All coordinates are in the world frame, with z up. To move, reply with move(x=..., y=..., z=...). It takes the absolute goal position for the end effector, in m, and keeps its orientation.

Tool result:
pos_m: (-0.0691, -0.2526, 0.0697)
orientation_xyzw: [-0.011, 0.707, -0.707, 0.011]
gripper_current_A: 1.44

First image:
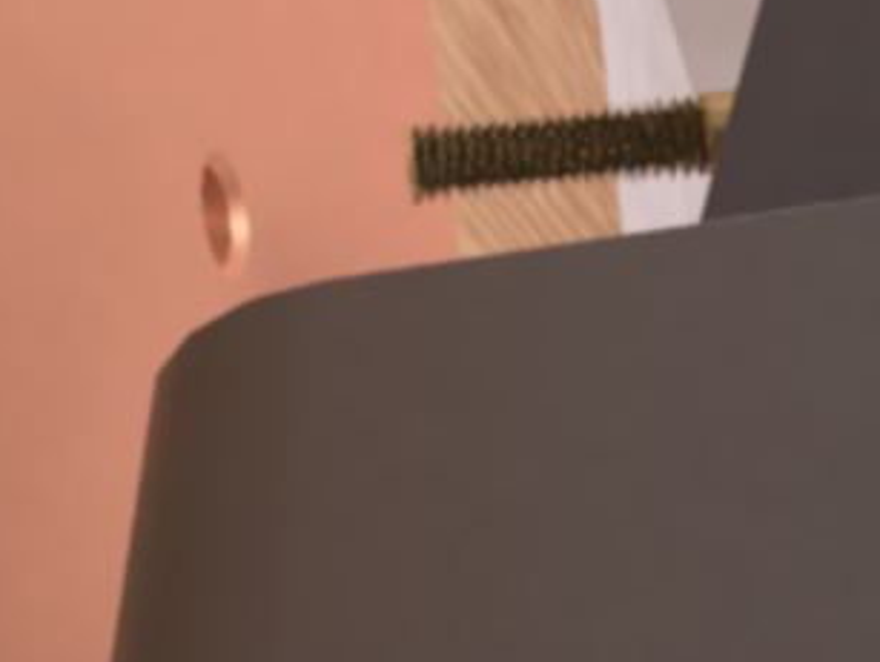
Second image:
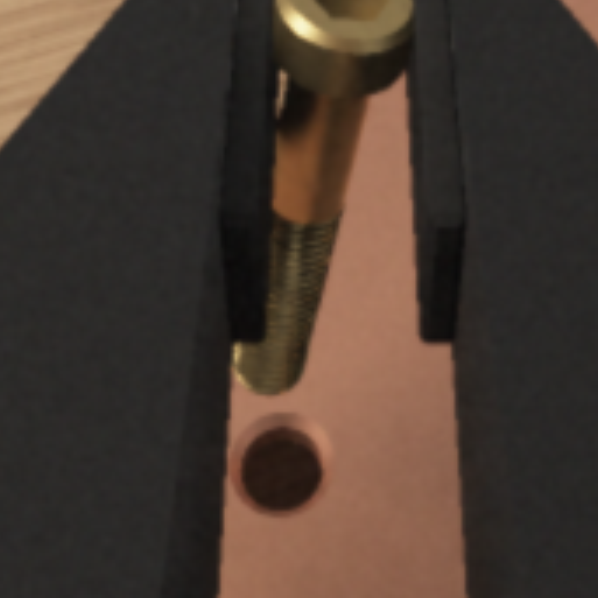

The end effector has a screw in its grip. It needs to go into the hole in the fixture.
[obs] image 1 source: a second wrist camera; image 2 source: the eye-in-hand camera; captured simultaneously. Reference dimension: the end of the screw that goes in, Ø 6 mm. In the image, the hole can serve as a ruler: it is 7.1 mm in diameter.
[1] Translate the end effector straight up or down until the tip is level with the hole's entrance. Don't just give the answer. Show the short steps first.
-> Now at (-0.0691, -0.2526, 0.0697)
Move by (0.0000, 0.0000, -0.0132)
x: -0.0691 + 0.0000 = -0.0691
y: -0.2526 + 0.0000 = -0.2526
z: 0.0697 - 0.0132 = 0.0565
So: move(x=-0.0691, y=-0.2526, z=0.0565)
